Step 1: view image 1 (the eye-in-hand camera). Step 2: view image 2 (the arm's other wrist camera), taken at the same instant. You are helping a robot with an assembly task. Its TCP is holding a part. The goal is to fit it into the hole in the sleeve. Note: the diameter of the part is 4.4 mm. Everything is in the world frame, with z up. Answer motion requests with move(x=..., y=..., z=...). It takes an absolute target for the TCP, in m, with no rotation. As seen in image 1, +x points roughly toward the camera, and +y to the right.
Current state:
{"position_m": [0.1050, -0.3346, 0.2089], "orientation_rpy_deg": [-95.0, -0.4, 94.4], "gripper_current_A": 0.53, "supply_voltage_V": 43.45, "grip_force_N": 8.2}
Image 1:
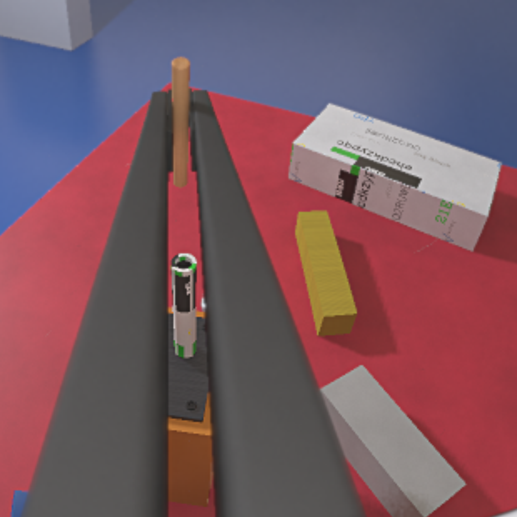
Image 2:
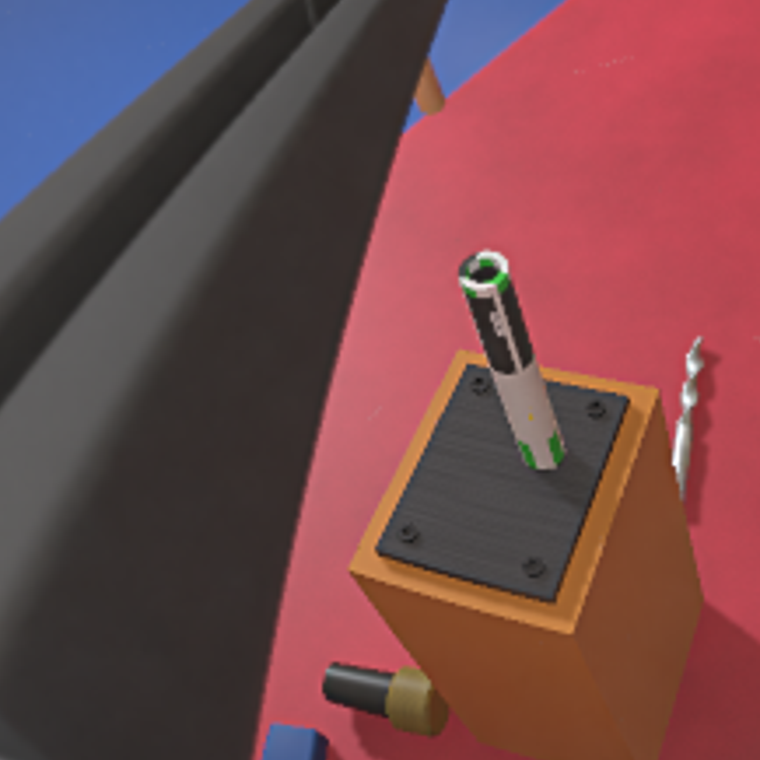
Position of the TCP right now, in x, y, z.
[0.1050, -0.3346, 0.2089]
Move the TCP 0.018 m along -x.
move(x=0.0870, y=-0.3346, z=0.2089)
